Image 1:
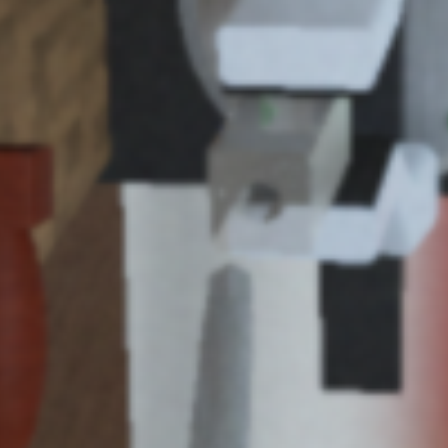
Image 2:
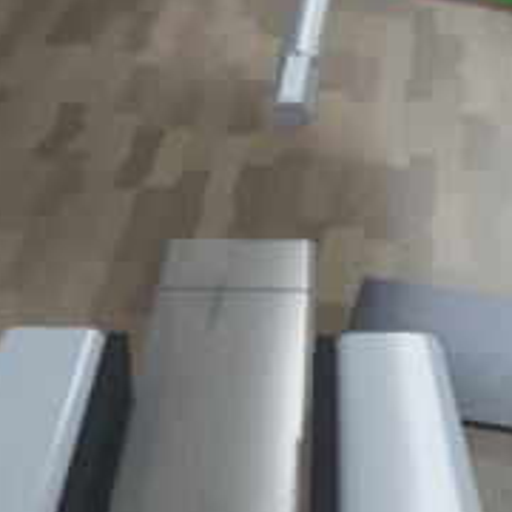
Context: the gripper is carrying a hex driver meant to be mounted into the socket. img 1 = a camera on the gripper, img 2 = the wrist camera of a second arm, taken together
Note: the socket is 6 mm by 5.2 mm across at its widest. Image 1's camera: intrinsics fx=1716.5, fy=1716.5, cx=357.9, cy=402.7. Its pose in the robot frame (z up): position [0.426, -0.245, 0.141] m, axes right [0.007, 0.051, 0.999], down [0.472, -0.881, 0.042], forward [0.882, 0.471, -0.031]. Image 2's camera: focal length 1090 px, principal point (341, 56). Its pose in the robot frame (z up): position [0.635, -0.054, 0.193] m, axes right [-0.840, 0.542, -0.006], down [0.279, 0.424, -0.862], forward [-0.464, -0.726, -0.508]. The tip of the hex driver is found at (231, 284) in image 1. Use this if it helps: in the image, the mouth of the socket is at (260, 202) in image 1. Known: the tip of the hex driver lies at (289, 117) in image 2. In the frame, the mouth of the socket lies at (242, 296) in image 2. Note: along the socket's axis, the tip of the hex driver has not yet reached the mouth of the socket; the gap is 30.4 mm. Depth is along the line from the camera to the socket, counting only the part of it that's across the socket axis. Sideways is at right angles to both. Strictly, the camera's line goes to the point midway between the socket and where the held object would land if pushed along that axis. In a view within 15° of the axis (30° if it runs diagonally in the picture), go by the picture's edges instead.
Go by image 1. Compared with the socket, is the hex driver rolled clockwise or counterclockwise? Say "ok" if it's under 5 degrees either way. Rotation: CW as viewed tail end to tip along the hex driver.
ok
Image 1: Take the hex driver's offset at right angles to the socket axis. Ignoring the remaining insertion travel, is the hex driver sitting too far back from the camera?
No.
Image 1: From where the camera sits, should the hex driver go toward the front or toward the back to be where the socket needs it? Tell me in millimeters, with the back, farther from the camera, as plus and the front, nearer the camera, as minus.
+4.2 mm
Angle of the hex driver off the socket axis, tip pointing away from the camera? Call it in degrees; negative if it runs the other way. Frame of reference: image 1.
9
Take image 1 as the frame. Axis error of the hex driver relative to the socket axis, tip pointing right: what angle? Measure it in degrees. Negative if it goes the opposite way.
-7
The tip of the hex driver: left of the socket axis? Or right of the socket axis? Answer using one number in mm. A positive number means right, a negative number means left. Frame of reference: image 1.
1.1
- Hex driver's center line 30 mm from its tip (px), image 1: (222, 398)
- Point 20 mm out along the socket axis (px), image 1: (226, 270)
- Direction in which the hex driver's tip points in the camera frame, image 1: [-0.04, -0.41, 0.91]
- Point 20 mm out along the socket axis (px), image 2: (256, 183)
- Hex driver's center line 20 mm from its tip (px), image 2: (307, 24)
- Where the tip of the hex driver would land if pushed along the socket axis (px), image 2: (278, 272)
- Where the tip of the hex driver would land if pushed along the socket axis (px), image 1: (281, 178)
